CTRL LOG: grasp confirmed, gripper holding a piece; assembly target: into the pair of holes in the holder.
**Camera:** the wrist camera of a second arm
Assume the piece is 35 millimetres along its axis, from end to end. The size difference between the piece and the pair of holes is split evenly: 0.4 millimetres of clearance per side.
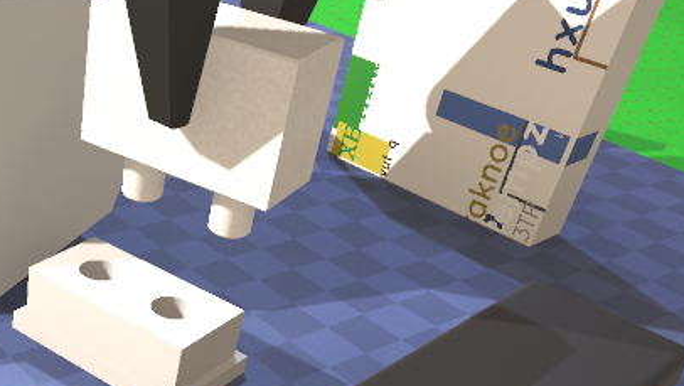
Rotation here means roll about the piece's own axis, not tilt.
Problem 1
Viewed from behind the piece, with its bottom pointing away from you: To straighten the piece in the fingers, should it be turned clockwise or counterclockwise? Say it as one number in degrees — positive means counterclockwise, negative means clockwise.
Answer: -9
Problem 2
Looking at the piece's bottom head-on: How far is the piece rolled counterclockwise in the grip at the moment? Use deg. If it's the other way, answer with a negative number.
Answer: -9
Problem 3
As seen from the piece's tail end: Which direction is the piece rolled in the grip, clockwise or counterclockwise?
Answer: Counterclockwise
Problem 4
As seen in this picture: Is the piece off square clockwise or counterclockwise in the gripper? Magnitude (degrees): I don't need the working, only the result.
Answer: Counterclockwise, 9°
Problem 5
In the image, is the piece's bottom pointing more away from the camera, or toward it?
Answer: Away
